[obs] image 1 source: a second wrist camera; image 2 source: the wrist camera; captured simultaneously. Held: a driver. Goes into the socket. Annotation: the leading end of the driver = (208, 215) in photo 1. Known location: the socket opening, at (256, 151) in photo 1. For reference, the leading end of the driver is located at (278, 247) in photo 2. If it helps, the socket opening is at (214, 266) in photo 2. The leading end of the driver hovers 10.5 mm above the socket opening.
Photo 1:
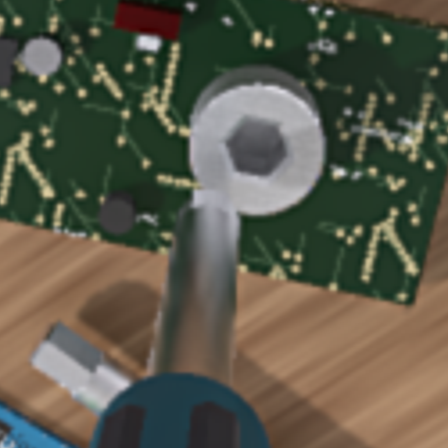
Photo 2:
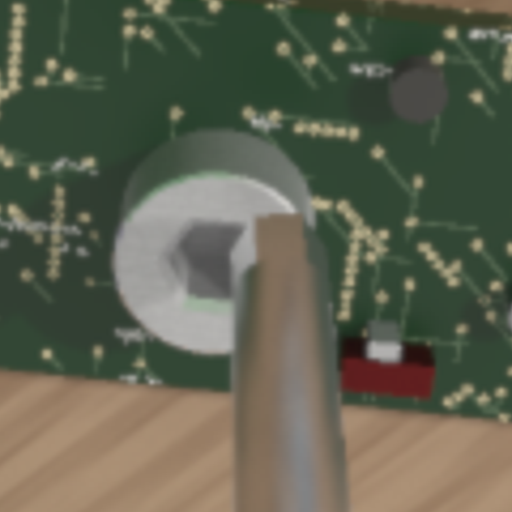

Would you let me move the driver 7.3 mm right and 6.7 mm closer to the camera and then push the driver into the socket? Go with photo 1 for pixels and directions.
Not yet. Swing the driver's back end 3° farther from the camera, pivoting on its leading end. Roll it 8° clockwise, as seen from its back end. Then make that move, and slide it straight in.
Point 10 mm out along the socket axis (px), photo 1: (258, 172)
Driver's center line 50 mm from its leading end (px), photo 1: (193, 347)
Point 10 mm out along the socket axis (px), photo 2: (211, 311)
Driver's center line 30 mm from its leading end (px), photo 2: (287, 418)
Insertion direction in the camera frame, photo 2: [-0.02, -0.43, 0.90]
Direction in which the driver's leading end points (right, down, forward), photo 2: [-0.04, -0.48, 0.88]
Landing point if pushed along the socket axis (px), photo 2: (278, 203)
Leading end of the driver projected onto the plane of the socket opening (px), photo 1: (210, 191)
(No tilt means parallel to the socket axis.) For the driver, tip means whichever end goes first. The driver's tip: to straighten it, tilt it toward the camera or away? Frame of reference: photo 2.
Away, by 3°.
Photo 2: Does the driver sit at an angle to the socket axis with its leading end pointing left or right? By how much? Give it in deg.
Left, 1°
